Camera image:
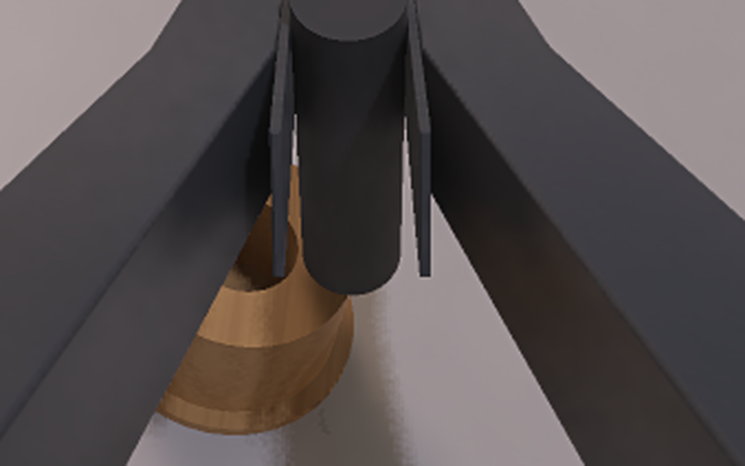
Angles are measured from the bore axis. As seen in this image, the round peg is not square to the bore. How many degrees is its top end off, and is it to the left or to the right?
10 degrees, to the left
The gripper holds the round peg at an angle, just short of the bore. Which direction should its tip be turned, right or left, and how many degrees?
Left, 10 degrees
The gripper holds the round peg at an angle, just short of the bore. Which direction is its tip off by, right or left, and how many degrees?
Right, 10 degrees
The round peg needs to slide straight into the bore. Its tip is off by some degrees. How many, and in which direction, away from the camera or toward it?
5 degrees, away from the camera.
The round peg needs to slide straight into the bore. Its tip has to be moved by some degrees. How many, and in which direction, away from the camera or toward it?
5 degrees, toward the camera.
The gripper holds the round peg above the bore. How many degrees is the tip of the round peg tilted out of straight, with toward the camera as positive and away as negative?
-5°
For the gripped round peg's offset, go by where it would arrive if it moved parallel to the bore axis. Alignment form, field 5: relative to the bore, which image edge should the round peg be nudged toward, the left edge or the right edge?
Left edge
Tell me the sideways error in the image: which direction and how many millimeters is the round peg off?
Right, 11.0 mm
